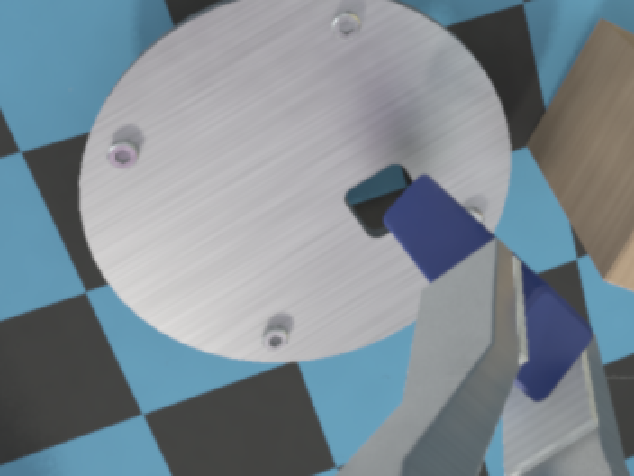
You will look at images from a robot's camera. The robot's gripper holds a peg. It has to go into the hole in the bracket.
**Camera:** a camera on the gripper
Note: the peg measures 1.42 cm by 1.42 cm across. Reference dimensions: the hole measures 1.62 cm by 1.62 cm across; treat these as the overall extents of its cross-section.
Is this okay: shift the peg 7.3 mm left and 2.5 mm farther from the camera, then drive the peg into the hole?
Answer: Not yet. Swing the peg's back end 11 deg left and 12 deg farther from the camera, pivoting on its leading end. Roll it 12 deg clockwise, as seen from its back end. Then make that move, and push it straight in.
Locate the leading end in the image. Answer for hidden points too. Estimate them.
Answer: (421, 213)
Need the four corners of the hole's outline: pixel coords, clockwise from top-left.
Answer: (339, 195), (399, 159), (431, 207), (373, 242)
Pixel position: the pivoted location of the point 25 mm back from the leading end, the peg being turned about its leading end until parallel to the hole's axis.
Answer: (442, 287)
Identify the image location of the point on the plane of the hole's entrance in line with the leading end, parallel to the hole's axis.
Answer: (413, 184)
